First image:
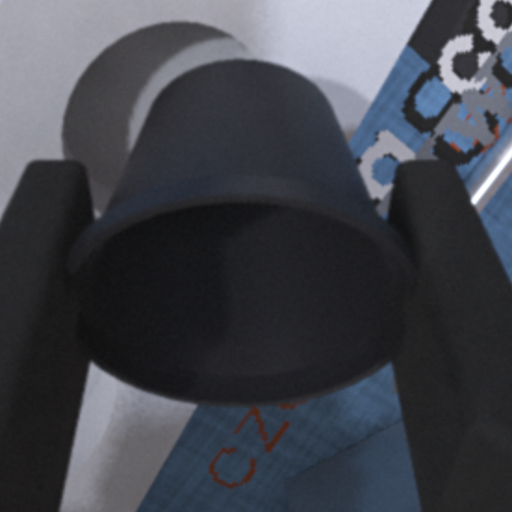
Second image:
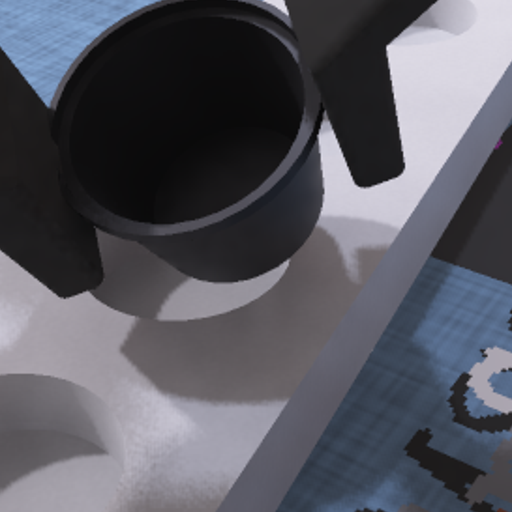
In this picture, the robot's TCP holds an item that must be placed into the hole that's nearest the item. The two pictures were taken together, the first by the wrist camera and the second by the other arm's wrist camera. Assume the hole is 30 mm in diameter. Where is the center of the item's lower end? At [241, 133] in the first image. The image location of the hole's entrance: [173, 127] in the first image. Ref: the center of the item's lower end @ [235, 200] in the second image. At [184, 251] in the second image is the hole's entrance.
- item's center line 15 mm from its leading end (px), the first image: [241, 236]
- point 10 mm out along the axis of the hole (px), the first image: [189, 157]
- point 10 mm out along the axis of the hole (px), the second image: [178, 192]
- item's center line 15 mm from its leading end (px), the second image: [201, 143]
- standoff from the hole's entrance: 7 mm
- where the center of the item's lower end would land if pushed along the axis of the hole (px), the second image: [238, 242]
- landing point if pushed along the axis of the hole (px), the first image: [226, 114]
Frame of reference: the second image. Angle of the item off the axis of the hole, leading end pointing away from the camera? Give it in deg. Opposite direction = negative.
24.6
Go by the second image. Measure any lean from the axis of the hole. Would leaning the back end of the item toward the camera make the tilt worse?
Yes
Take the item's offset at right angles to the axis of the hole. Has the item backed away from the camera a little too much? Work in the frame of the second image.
Yes
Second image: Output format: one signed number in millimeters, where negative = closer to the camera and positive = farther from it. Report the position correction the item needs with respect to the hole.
-1
